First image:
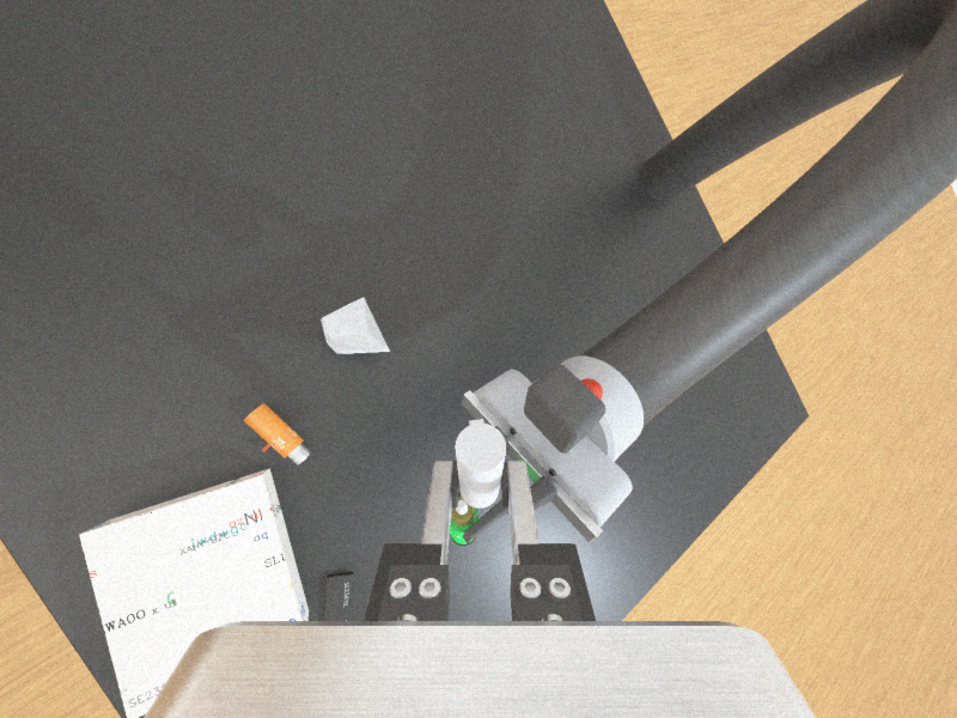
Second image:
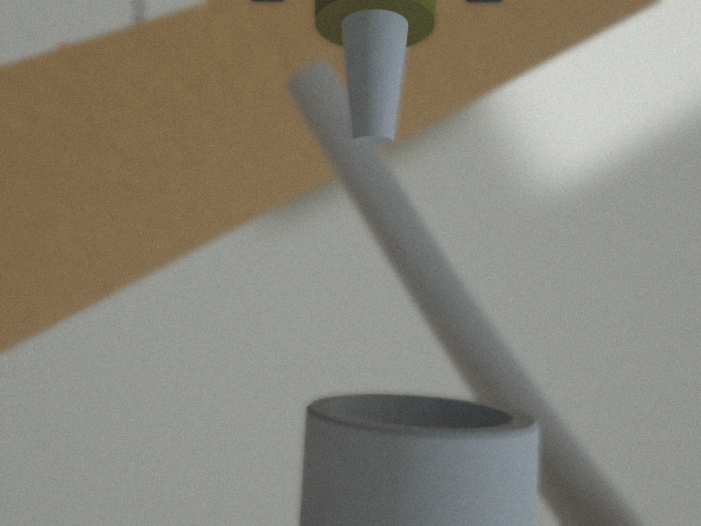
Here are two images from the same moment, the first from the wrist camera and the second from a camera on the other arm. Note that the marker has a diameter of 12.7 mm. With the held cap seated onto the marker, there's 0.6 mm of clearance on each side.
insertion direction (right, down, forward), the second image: [0.02, -1.00, 0.08]
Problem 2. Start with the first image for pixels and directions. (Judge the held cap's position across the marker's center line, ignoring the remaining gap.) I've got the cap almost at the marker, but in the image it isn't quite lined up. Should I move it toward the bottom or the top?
bottom
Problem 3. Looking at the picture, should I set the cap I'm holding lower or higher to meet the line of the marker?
lower
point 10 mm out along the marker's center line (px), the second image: [371, 248]
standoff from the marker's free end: 23.2 mm
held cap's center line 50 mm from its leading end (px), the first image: [480, 447]
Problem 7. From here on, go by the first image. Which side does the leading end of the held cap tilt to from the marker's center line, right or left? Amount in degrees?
right, 0.8°
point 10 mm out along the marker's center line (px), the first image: [461, 499]
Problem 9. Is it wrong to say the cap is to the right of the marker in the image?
No
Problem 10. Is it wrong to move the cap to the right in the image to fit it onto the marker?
Yes
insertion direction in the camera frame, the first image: [-0.02, 0.52, 0.85]
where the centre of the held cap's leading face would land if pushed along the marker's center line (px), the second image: [422, 115]
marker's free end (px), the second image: [373, 141]
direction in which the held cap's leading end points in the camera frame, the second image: [0.05, -0.99, 0.09]
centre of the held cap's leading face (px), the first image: [479, 488]
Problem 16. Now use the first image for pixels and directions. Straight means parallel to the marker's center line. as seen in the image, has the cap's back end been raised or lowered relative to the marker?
it's been raised.
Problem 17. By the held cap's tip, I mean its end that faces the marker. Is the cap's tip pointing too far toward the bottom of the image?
Yes
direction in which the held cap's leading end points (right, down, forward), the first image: [-0.01, 0.55, 0.83]
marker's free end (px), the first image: [461, 503]
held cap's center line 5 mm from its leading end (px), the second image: [417, 476]
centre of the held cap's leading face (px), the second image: [420, 409]
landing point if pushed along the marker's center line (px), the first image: [478, 499]
